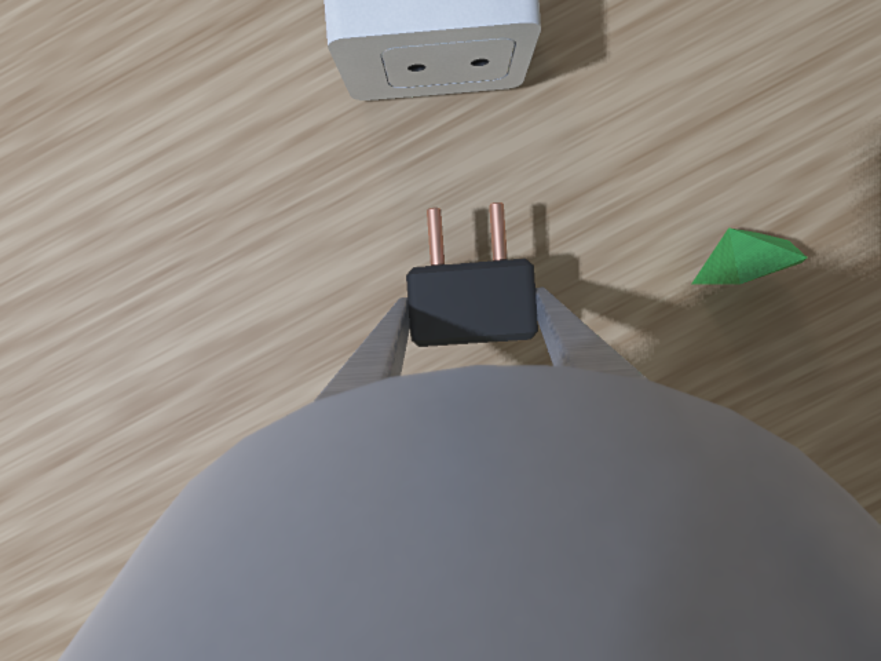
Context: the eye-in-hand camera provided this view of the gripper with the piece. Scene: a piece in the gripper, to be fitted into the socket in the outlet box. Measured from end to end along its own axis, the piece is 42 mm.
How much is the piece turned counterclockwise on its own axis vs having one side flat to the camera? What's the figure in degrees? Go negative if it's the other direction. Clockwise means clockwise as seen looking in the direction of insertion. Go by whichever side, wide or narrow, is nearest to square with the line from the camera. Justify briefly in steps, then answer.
Across its leading end, its midline runs from [426, 209] to [503, 202]
Square to the camera, that would run from [426, 209] to [503, 202]
So it's rolled about 0°
Final answer: 0

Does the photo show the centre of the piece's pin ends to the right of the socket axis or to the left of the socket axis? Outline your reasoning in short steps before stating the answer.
Leading end at [464, 205], socket at [448, 65]
Gap along the axis ≈ 42.2 mm
Pushed straight in, it lands at [454, 64]
Its miss has a component of 6.8 px right
Scale that way ≈ 3.34 px/mm
Offset = 6.8 / 3.34 = 2.0 mm
Final answer: Right
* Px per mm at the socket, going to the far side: 1.3
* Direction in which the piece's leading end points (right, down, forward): [-0.07, -1.00, -0.04]
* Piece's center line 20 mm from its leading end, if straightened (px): [469, 271]
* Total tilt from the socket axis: 0°
